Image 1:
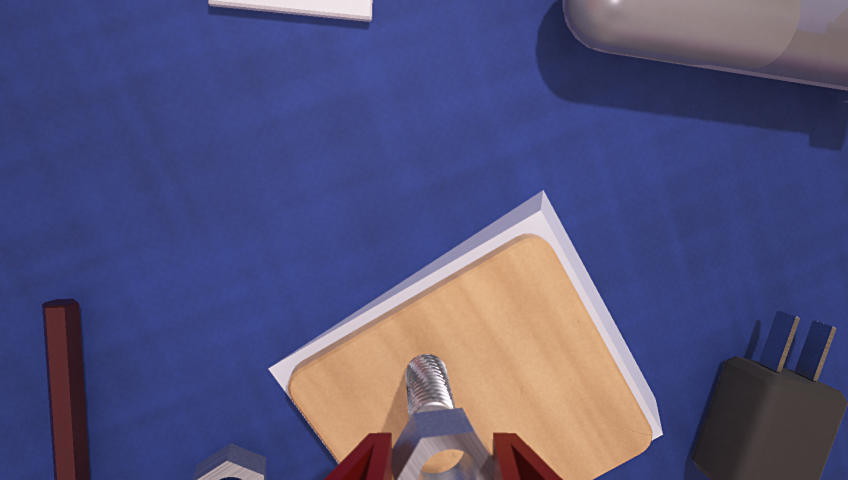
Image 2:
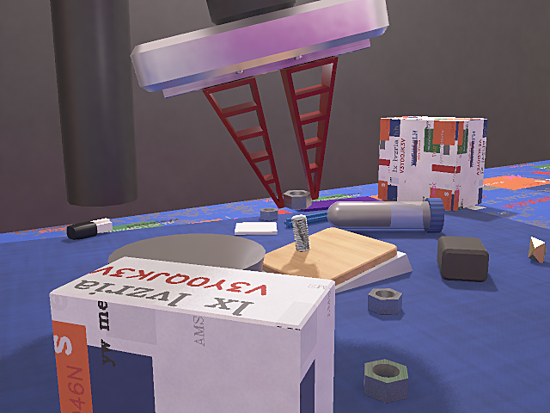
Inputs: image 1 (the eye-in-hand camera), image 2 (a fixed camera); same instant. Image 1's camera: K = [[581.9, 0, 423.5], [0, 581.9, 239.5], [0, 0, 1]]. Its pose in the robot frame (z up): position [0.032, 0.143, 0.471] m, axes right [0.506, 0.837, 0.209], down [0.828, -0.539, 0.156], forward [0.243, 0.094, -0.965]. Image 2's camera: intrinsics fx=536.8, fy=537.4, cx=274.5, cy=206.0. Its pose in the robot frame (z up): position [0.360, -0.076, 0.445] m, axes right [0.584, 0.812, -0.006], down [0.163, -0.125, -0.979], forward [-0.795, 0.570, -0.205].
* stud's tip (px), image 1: [433, 424]
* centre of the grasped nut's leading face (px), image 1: [437, 448]
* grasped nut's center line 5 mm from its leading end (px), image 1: [443, 464]
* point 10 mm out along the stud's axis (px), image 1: [438, 455]
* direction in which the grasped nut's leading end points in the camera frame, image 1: [-0.19, -0.23, 0.95]
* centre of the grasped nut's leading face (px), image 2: [297, 205]
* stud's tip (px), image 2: [298, 217]
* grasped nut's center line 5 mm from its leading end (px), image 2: [297, 198]
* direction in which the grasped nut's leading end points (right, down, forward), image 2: [0.01, 0.96, 0.28]
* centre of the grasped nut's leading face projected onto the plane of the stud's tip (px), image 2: [298, 217]
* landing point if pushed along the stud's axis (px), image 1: [434, 425]
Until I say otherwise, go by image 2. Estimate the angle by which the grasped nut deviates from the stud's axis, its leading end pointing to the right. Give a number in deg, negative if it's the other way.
-7.4
